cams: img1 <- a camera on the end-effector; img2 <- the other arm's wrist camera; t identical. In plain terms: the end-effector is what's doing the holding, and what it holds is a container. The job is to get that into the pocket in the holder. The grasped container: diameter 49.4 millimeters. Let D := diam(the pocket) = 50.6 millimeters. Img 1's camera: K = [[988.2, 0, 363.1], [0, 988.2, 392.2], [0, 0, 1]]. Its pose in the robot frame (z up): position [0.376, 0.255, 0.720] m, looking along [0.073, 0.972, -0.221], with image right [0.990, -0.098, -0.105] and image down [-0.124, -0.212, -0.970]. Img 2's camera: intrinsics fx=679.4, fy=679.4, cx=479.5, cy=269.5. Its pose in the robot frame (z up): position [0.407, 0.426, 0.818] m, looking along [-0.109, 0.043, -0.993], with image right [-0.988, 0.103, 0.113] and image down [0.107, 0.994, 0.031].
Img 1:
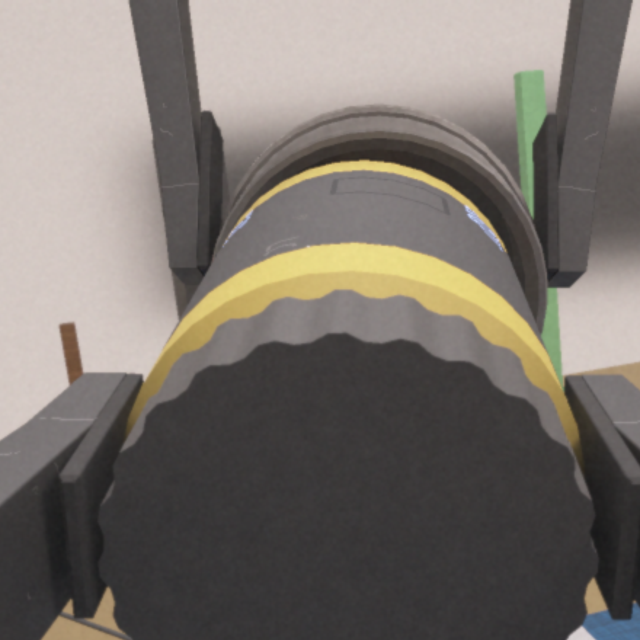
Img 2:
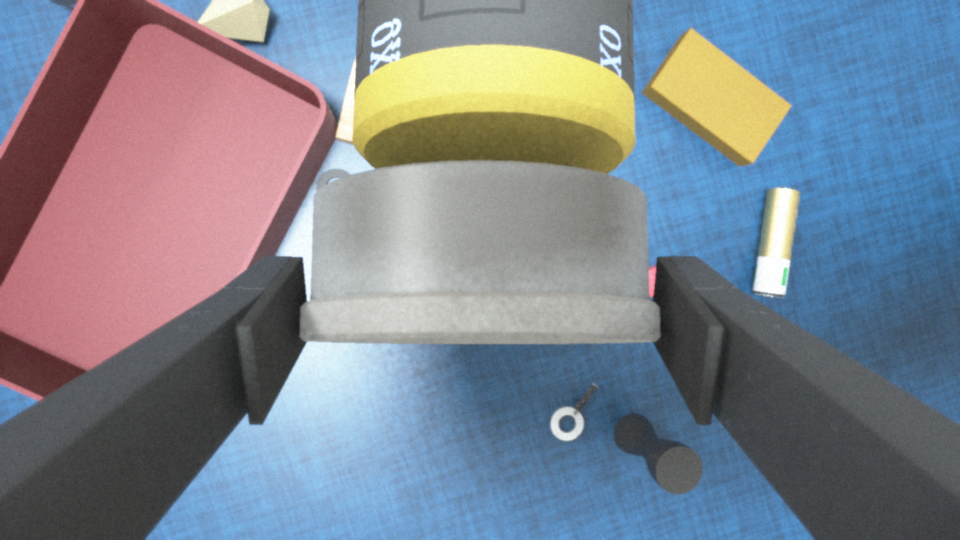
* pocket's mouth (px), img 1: (377, 302)
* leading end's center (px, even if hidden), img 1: (363, 312)
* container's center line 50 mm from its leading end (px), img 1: (354, 455)
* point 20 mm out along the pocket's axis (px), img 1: (378, 340)
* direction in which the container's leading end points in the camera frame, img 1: [0.02, -0.40, 0.92]
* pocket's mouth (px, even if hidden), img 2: (479, 205)
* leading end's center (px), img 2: (493, 160)
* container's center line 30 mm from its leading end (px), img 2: (495, 4)
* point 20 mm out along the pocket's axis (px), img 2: (479, 97)
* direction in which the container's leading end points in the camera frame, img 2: [-0.02, 0.99, -0.16]
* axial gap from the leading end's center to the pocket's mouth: 8.0 mm
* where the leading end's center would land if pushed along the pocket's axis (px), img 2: (493, 204)
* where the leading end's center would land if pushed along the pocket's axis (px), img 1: (364, 298)
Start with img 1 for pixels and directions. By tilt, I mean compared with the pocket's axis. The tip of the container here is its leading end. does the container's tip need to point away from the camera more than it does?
yes
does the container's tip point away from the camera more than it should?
no
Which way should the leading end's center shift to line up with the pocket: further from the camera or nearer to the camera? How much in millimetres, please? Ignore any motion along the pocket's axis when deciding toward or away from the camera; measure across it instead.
further, 0.7 mm
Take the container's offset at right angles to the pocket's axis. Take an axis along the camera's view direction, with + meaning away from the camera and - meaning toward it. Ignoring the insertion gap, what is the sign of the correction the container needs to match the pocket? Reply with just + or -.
+
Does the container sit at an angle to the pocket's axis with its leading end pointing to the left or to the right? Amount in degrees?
right, 1 degree
